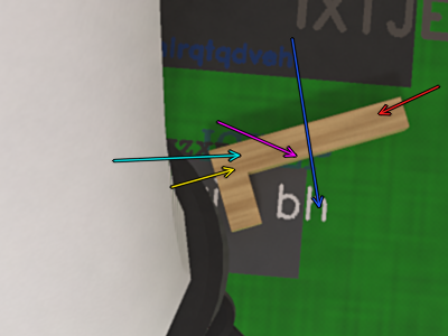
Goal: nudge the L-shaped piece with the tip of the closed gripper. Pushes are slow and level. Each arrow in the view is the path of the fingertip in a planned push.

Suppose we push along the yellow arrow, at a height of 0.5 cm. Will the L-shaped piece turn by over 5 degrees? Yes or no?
No
